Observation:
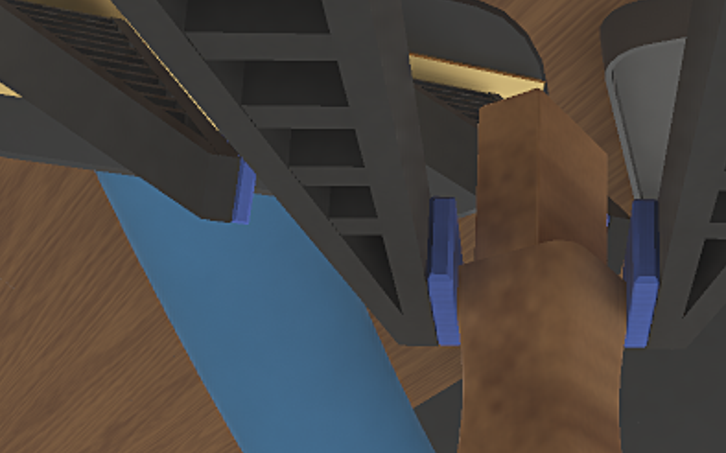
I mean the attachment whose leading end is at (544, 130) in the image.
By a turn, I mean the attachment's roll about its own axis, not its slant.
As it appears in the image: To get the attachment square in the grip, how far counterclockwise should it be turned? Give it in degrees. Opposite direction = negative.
-31.0

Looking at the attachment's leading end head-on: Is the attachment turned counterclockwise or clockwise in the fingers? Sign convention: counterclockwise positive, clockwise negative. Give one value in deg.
-31.0

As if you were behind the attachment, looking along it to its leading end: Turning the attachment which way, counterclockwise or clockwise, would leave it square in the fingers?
clockwise
